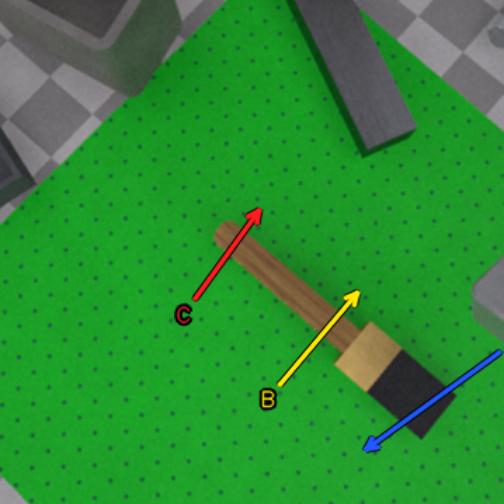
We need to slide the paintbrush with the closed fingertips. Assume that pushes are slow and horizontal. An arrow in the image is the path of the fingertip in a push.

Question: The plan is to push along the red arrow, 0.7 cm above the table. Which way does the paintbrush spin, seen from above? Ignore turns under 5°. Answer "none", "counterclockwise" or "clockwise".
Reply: clockwise
